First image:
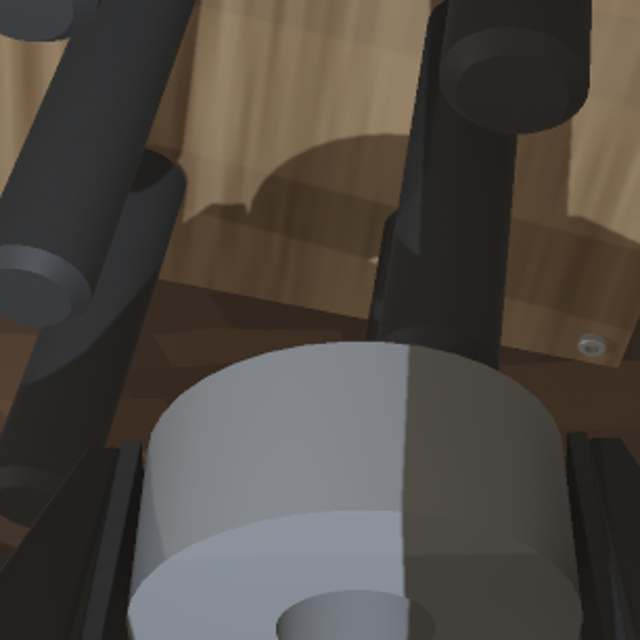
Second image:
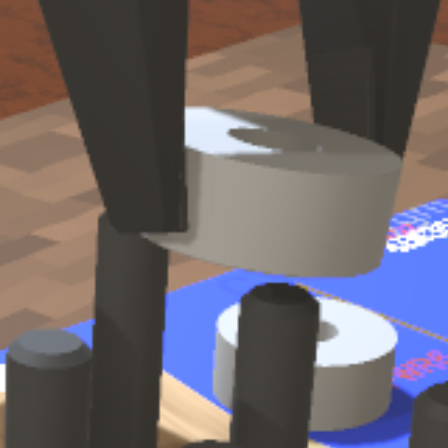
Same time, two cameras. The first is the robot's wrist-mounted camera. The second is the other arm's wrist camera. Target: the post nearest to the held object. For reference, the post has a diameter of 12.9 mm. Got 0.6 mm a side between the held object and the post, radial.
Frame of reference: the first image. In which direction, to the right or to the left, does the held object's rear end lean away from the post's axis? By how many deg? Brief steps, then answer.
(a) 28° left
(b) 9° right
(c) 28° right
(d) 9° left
Leading end at (356, 461)
10 mm back along its center line: (355, 564)
If it were straight, that would be at (339, 563)
The difference has a component of 16.0 px to the right
At about 10.93 px/mm, that's 16.0 / 10.93 = 1.5 mm
Its rear end leans asin(1.5 / 10) = 9° that way, so its leading end points to the left
Final answer: b
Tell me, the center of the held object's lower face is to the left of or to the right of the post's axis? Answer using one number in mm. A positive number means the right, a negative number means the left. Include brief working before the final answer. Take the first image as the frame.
Leading end at (356, 461), post at (434, 377)
Gap along the axis ≈ 10.5 mm
Pushed straight on, it lands at (371, 367)
Its miss has a component of 64.1 px to the left
Scale that way ≈ 9.76 px/mm
Offset = 64.1 / 9.76 = 6.6 mm
Final answer: -6.6
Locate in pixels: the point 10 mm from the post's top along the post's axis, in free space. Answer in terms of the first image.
(423, 468)
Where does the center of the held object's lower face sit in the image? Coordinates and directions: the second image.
(253, 238)
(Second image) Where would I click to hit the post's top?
(281, 293)
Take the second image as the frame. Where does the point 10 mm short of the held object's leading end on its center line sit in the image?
(265, 176)
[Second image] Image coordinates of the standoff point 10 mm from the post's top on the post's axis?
(286, 234)
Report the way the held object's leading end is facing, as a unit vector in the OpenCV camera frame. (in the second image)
[-0.15, 0.93, 0.33]
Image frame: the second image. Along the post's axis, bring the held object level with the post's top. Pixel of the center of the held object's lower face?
(248, 301)
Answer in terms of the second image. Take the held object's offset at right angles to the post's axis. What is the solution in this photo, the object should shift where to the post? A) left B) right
B
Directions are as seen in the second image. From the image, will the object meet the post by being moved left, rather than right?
No
